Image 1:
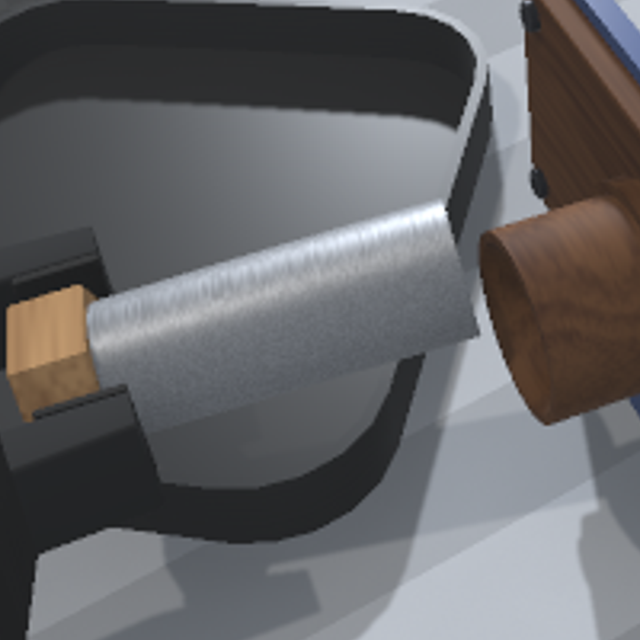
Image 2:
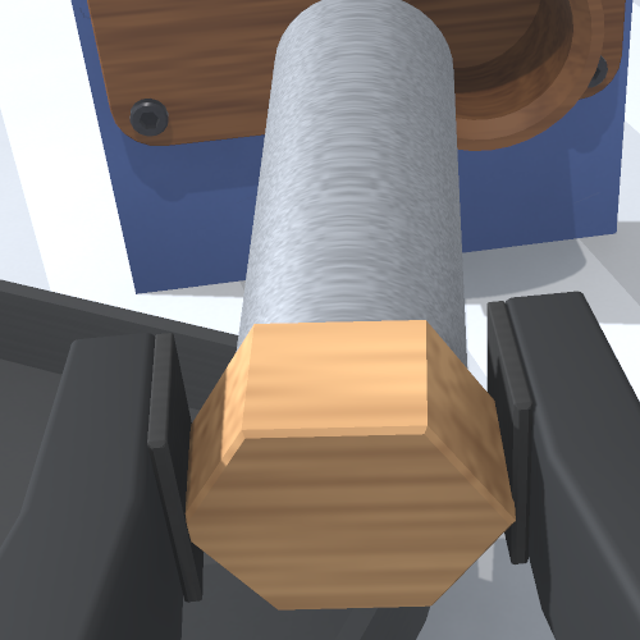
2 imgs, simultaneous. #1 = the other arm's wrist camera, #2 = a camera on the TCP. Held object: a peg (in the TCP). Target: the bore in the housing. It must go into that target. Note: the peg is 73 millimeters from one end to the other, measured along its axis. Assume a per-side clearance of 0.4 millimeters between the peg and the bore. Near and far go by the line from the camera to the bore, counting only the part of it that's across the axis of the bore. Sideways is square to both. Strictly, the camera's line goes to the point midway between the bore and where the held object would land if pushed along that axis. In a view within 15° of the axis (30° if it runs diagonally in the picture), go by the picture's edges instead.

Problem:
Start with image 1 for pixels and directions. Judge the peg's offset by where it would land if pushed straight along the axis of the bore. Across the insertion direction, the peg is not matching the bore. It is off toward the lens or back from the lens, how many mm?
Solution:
Back from the lens, 12.4 mm.
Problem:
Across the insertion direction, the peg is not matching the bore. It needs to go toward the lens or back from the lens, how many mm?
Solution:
Toward the lens, 12.4 mm.
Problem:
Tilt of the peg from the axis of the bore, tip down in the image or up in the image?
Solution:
down
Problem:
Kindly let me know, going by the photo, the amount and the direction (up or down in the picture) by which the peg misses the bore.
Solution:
Up, 11.8 mm
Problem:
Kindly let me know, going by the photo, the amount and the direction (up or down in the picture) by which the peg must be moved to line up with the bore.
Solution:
Down, 11.8 mm
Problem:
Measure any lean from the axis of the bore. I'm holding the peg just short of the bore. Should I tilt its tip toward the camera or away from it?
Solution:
Away from the camera.
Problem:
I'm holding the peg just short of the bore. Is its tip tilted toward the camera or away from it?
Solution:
Toward the camera.
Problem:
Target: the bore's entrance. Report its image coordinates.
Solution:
(515, 328)
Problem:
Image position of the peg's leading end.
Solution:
(461, 267)
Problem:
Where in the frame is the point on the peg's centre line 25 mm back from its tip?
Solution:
(312, 310)
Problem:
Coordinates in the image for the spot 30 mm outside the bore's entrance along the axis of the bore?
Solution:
(330, 390)
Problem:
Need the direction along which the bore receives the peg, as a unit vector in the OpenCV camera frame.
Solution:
[0.92, -0.31, 0.24]
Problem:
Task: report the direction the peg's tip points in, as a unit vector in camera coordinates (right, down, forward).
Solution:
[0.96, -0.28, 0.03]
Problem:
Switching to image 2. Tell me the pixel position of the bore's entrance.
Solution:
(489, 45)
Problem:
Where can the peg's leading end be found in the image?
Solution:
(364, 73)
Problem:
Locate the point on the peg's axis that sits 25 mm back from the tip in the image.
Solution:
(359, 194)
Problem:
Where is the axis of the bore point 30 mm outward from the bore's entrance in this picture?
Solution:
(545, 155)
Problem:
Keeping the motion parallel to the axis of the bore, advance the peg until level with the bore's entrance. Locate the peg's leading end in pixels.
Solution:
(361, 64)
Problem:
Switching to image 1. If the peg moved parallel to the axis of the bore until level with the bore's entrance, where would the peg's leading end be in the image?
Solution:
(476, 262)
